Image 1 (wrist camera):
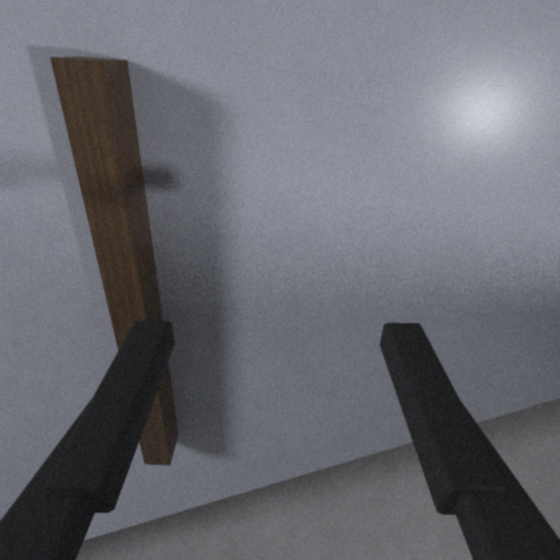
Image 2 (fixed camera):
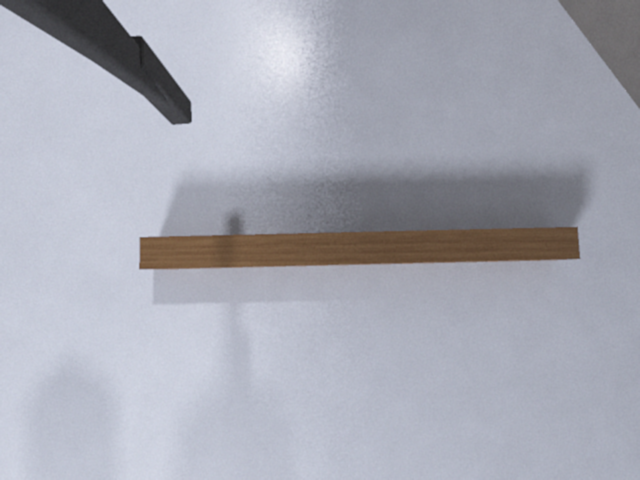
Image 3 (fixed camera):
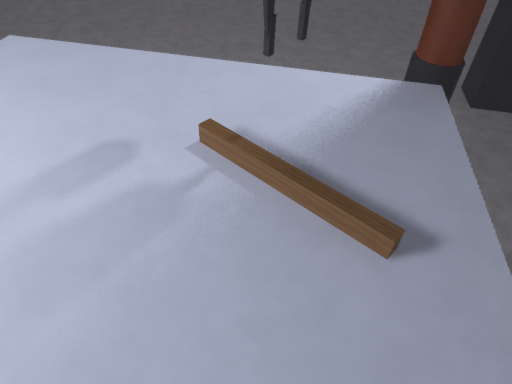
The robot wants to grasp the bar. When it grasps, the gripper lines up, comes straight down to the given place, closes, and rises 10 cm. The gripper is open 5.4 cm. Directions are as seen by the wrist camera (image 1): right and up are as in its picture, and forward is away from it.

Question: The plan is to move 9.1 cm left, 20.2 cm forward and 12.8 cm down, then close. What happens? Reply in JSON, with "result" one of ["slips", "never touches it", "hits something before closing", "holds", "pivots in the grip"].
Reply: {"result": "never touches it"}
